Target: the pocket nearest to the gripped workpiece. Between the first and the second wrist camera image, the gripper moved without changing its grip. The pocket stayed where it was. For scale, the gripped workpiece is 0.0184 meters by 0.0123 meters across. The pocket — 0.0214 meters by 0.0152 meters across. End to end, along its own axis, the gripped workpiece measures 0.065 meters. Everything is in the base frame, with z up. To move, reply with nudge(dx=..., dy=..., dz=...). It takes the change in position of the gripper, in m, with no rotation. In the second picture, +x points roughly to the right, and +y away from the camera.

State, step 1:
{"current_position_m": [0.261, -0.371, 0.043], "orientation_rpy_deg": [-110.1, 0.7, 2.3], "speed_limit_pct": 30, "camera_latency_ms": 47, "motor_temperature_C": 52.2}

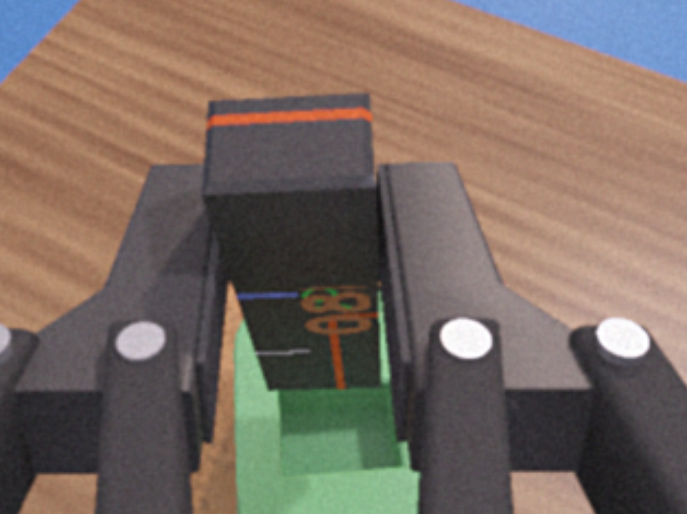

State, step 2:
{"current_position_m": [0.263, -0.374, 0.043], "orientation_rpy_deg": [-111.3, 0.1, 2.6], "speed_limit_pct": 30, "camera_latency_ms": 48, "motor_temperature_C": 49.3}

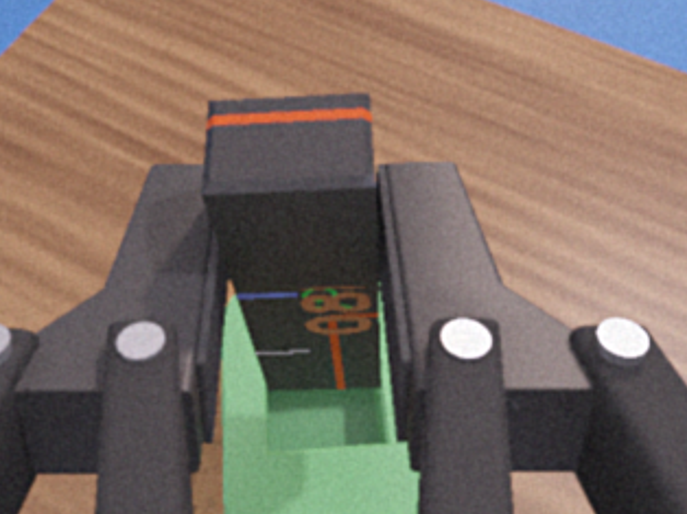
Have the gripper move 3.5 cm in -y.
nudge(dx=0.000, dy=-0.035, dz=0.000)
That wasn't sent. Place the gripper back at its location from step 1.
nudge(dx=-0.002, dy=0.003, dz=0.000)
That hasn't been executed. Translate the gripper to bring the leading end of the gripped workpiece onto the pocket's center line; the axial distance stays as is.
nudge(dx=0.000, dy=-0.001, dz=0.000)
